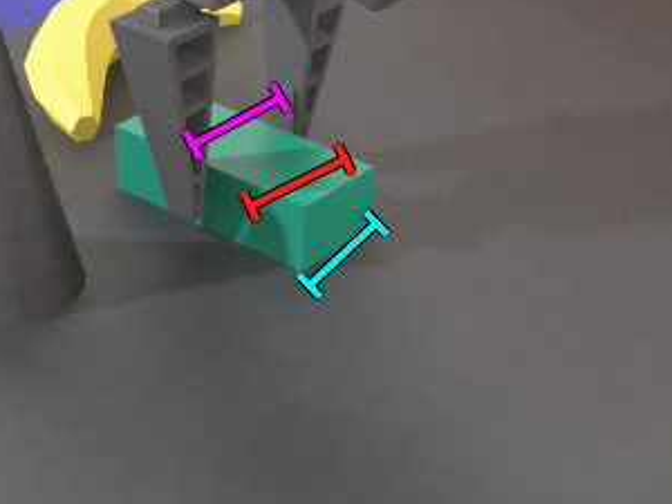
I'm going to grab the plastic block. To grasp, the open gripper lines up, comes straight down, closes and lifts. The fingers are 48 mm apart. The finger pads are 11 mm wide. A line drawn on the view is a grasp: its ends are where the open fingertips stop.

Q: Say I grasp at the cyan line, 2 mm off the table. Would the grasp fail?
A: Yes
